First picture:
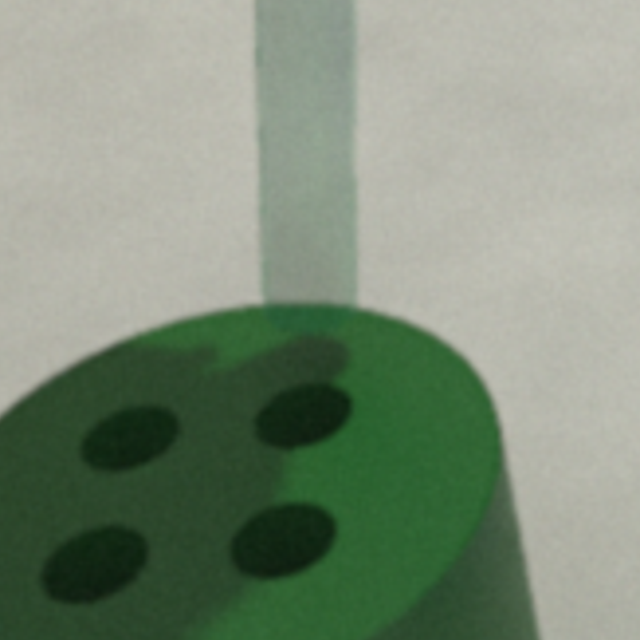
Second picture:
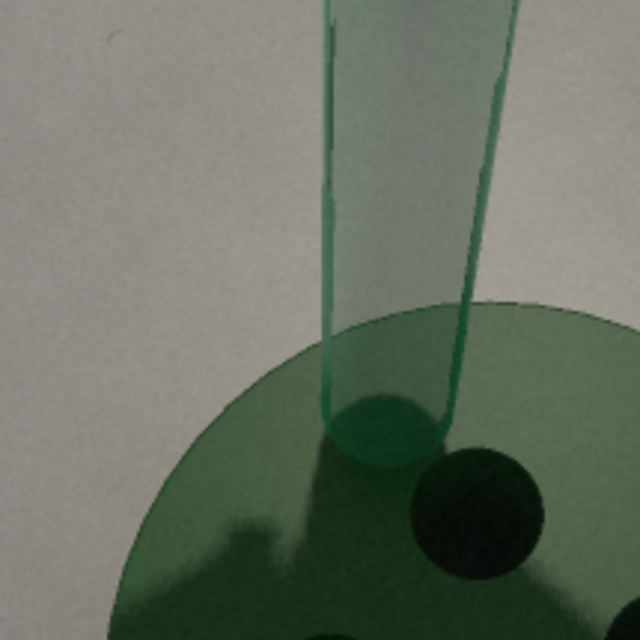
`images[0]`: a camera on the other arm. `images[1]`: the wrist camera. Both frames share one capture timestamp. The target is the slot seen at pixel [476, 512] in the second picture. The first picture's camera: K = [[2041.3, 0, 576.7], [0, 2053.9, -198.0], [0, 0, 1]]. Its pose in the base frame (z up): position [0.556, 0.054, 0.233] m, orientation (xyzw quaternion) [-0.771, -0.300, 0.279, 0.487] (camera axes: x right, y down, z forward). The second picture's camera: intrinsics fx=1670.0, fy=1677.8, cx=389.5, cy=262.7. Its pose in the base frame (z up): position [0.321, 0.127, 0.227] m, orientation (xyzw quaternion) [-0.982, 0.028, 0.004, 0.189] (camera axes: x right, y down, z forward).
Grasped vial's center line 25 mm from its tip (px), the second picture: (396, 292)
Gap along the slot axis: 9 mm
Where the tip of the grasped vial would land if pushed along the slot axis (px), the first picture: (320, 357)
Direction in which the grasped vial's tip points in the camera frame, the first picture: [-0.03, 0.95, 0.32]
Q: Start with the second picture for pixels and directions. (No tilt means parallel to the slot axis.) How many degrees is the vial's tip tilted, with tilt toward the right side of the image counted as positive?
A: -3°
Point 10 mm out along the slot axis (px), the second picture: (479, 490)
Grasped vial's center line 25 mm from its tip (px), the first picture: (307, 162)
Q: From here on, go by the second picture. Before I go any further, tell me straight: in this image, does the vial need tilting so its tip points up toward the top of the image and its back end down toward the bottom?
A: Yes
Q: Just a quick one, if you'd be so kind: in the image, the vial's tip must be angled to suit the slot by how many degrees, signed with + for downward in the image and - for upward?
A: -10°
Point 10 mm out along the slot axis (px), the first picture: (290, 359)
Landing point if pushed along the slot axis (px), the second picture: (388, 432)
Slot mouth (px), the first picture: (303, 415)
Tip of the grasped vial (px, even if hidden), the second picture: (387, 410)
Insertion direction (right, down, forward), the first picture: [0.14, 0.92, 0.37]
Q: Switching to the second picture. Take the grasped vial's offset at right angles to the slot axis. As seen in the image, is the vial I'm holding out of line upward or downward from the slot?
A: upward
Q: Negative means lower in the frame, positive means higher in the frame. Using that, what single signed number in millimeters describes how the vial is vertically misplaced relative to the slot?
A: +9 mm
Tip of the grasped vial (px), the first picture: (310, 311)
